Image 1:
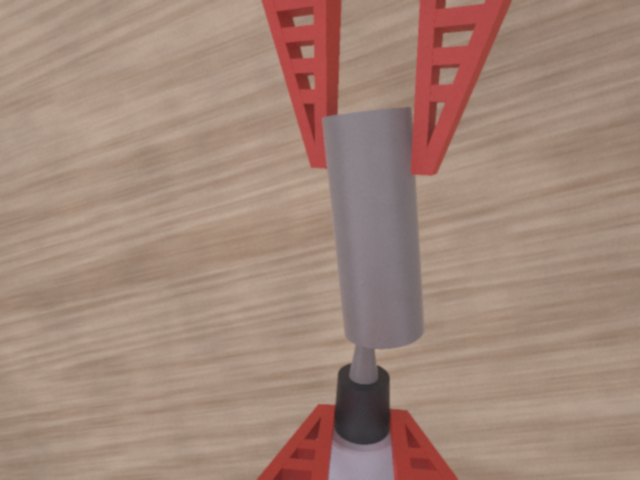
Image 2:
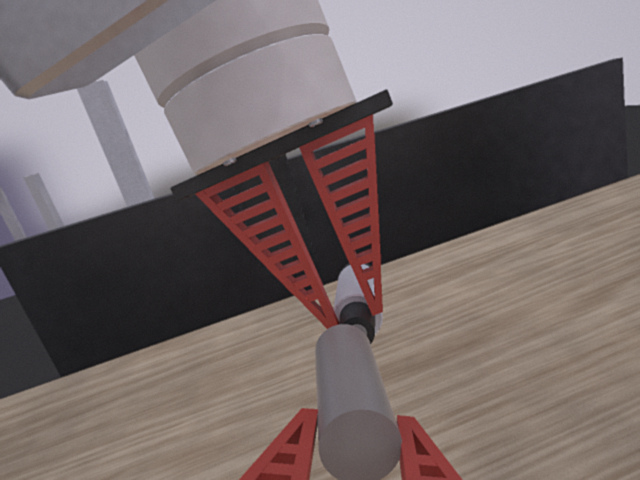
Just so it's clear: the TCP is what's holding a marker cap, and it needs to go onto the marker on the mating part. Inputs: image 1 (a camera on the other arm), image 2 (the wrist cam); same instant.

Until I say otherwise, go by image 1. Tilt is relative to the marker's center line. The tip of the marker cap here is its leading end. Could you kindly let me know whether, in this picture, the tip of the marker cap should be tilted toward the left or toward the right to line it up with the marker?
The tip should be tilted toward the left.
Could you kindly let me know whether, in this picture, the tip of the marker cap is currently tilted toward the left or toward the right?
The tip is tilted toward the right.
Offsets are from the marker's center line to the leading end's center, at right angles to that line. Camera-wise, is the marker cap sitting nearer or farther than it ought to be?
nearer
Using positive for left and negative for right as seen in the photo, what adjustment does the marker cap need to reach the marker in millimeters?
+4.6 mm
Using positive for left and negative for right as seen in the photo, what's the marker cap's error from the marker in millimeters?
-4.6 mm
